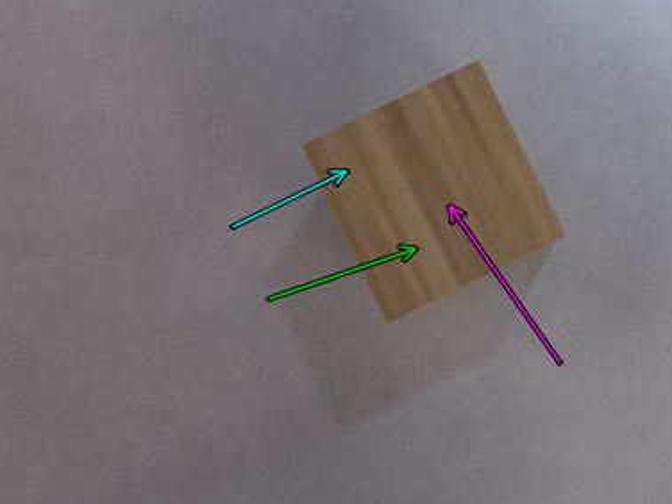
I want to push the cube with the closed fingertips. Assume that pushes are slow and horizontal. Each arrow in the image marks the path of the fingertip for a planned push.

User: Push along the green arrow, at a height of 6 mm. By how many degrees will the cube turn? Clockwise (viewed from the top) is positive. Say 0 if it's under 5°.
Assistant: -23
